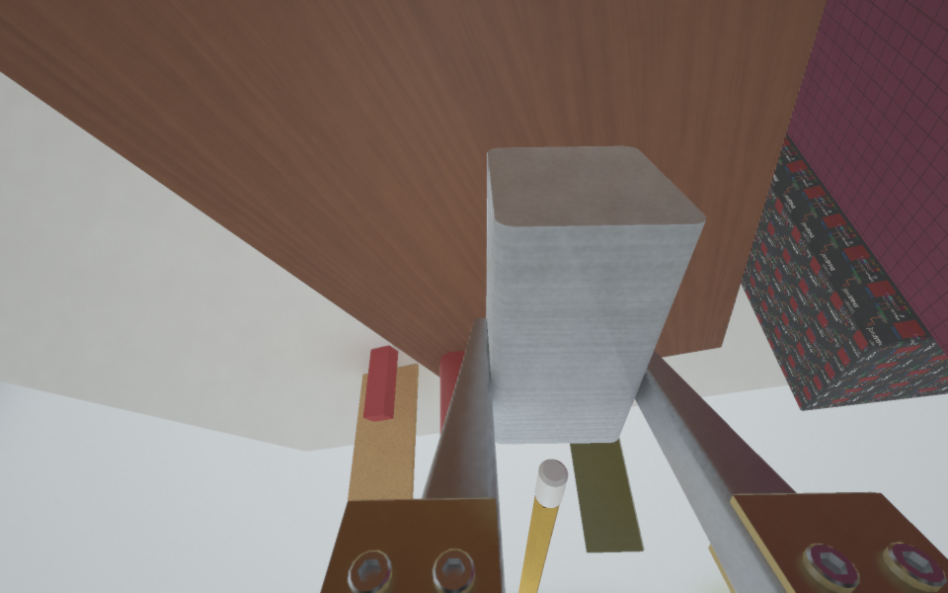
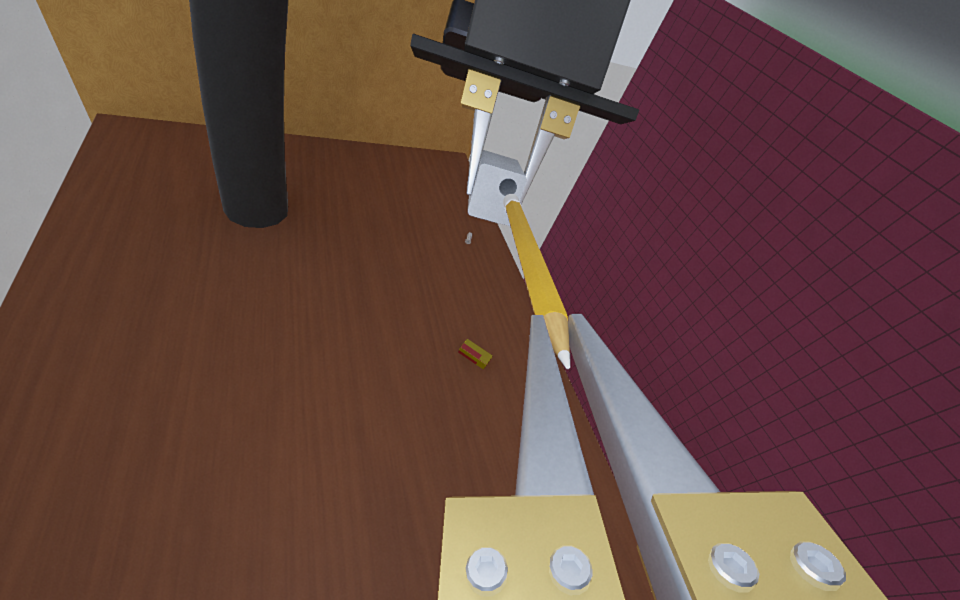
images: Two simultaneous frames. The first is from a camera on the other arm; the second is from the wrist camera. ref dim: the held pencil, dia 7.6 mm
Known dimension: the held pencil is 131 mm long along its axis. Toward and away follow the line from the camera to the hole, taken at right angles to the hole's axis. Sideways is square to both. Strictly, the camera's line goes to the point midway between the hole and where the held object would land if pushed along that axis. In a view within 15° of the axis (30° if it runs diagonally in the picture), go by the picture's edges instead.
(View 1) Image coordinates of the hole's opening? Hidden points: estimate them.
(570, 407)

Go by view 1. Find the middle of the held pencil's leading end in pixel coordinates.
(553, 470)

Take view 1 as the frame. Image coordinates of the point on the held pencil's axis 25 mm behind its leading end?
(544, 515)

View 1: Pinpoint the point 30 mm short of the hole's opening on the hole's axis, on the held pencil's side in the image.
(554, 477)

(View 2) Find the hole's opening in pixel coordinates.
(508, 187)

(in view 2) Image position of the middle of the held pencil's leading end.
(510, 201)

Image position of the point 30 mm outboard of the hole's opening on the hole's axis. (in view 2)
(512, 202)

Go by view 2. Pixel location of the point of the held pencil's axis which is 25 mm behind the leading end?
(515, 215)

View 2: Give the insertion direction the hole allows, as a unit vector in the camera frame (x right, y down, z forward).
[-0.01, -0.49, 0.87]

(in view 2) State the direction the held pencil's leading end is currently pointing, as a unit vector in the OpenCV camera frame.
[-0.01, -0.46, 0.89]

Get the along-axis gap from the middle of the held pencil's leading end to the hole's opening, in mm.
27.2

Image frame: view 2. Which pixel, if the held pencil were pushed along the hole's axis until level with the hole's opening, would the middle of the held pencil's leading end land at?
(507, 187)

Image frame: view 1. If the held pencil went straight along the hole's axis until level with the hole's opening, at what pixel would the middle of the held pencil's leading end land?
(568, 406)

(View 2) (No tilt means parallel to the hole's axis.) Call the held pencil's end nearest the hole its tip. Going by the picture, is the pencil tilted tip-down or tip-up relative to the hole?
tip-down

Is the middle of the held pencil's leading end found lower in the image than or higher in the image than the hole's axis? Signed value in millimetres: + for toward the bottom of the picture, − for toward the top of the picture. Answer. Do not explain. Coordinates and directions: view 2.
+0.2

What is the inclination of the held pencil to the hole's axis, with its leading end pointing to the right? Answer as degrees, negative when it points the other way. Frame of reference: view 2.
0

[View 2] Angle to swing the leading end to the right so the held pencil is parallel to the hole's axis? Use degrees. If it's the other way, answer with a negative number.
0
